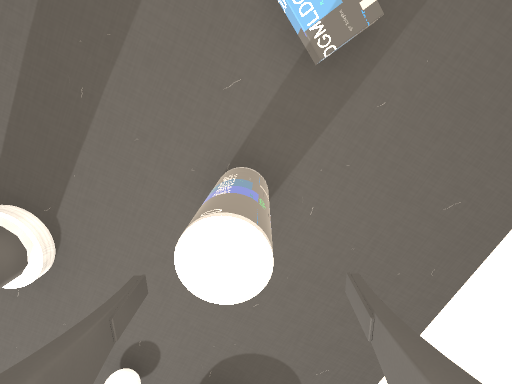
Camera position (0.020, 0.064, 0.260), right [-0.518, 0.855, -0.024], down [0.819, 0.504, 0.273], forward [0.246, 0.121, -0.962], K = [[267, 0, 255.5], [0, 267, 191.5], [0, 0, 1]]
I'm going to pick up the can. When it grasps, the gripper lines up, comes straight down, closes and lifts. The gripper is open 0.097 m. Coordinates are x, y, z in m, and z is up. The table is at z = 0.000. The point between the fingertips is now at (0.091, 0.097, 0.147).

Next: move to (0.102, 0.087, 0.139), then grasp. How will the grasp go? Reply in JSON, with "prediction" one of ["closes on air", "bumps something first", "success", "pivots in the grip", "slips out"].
{"prediction": "closes on air"}

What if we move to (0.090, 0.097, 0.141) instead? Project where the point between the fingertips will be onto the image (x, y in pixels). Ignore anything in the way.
(247, 274)

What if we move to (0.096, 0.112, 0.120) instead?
(265, 272)

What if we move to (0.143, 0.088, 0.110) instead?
(195, 301)

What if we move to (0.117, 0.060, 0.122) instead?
(170, 258)

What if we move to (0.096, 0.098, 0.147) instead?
(241, 291)

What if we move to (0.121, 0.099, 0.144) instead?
(219, 322)

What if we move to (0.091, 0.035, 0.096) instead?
(166, 190)

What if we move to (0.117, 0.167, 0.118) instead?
(320, 335)
